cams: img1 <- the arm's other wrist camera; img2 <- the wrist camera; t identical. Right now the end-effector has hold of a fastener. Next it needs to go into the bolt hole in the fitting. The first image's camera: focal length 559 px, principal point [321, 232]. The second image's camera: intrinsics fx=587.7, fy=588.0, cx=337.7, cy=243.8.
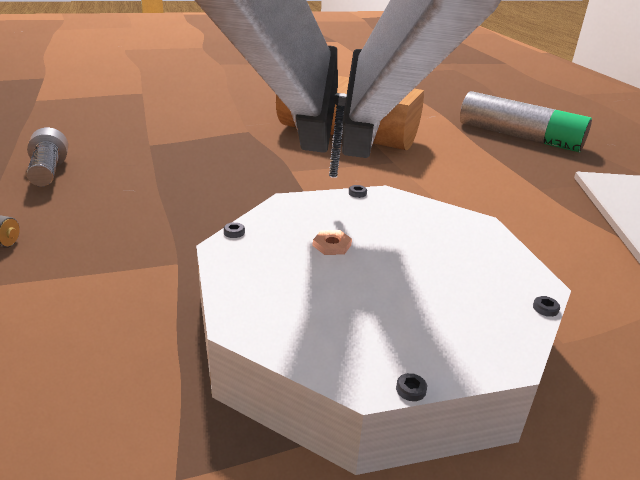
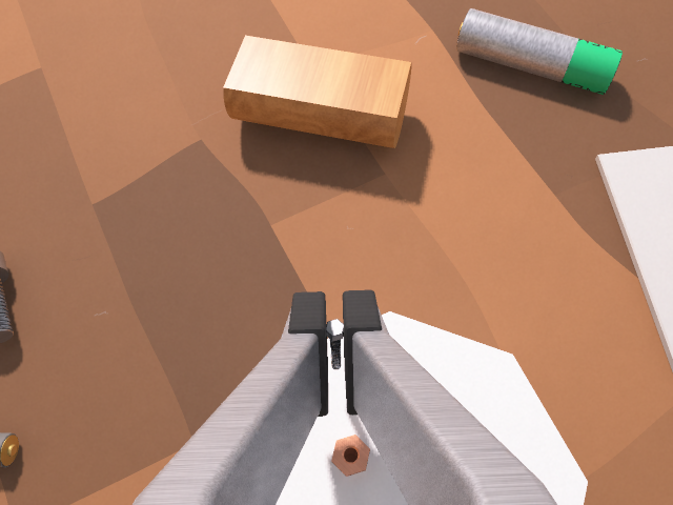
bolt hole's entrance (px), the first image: [332, 239]
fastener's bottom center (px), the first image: [333, 176]
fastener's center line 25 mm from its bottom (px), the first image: [341, 99]
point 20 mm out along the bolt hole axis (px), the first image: [336, 178]
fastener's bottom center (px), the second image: [336, 365]
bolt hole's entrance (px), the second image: [350, 454]
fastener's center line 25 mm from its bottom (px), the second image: [334, 329]
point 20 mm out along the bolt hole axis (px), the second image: [349, 446]
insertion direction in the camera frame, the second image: [0.04, 0.44, 0.90]
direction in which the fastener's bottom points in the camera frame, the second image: [0.01, 0.54, 0.84]
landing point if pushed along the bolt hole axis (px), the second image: [337, 372]
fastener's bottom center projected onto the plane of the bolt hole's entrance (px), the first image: [331, 200]
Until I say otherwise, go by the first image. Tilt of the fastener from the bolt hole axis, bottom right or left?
left
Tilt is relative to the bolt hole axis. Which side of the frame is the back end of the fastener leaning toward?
Right
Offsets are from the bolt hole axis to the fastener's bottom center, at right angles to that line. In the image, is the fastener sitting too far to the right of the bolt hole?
No
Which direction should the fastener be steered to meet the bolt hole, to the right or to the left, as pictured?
It should be steered to the right.
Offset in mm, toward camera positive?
-24.2 mm
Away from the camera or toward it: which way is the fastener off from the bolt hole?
away
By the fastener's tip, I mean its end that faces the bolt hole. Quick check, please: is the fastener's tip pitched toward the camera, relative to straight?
Yes
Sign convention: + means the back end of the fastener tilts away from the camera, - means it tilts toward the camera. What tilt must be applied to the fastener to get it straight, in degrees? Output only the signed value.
-7
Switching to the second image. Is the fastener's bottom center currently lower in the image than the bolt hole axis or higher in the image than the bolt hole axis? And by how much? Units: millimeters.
higher, 23.9 mm
